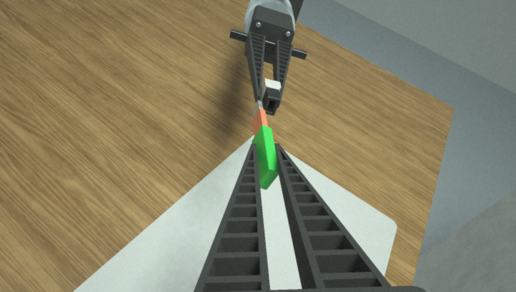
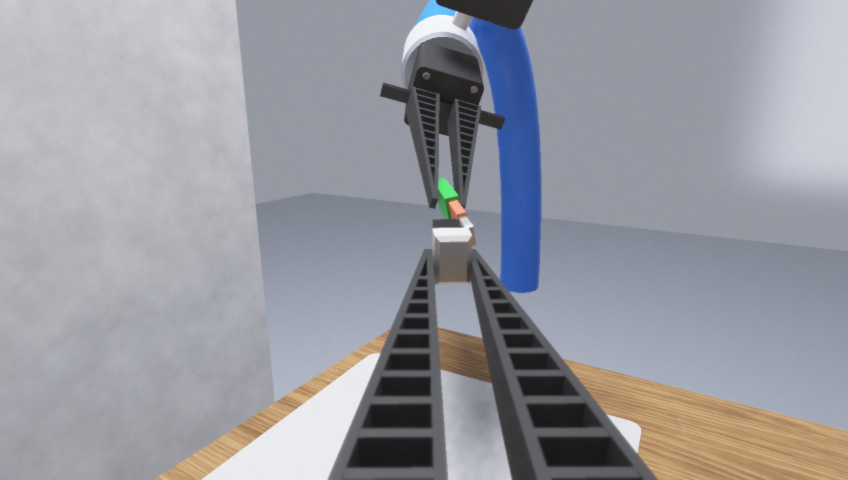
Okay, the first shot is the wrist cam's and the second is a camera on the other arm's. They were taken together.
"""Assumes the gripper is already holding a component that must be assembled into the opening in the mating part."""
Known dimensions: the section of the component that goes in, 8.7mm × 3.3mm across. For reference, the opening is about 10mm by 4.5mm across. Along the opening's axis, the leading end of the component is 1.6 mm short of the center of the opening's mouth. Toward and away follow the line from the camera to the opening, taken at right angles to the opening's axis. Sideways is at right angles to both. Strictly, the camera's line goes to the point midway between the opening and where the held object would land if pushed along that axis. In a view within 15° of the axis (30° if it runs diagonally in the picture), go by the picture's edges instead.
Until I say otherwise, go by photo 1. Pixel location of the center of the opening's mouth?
(271, 106)

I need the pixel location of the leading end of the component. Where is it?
(257, 105)

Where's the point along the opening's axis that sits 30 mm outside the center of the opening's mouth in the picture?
(274, 130)

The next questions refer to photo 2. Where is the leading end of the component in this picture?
(471, 236)

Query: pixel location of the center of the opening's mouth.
(444, 237)

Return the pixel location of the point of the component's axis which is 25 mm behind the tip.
(459, 218)

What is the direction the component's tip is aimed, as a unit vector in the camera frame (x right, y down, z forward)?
[0.13, 0.33, -0.93]

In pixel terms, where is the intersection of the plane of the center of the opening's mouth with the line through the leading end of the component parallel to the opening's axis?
(471, 237)

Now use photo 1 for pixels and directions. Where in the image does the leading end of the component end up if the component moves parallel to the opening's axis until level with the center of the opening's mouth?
(257, 104)

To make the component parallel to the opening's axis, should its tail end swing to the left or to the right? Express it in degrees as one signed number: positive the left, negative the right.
3

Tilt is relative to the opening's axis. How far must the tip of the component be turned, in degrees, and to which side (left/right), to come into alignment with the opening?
3 degrees, right

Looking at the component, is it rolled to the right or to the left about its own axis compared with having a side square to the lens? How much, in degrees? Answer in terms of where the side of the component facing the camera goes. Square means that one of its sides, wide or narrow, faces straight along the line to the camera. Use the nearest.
35 deg right

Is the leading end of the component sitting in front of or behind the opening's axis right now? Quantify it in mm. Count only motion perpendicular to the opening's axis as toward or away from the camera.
3.5 mm in front

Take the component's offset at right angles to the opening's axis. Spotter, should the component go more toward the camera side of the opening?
No

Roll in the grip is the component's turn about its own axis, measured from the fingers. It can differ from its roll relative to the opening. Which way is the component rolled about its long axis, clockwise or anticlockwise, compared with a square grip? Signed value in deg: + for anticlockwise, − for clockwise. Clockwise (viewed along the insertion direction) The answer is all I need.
-27

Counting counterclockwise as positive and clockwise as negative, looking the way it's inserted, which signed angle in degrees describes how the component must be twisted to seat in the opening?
12°

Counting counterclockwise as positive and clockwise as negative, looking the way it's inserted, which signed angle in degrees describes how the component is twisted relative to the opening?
-12°

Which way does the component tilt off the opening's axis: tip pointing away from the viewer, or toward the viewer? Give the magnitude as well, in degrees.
1 deg toward

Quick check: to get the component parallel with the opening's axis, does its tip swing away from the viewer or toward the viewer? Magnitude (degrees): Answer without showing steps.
1 deg away

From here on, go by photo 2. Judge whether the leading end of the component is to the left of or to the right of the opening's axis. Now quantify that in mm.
9.8 mm right

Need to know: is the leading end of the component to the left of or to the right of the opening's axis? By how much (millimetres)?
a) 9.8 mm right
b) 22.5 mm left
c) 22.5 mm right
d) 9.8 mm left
a

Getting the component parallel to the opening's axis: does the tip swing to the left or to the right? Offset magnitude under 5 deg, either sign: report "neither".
neither

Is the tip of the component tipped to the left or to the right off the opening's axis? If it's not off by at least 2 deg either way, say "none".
right
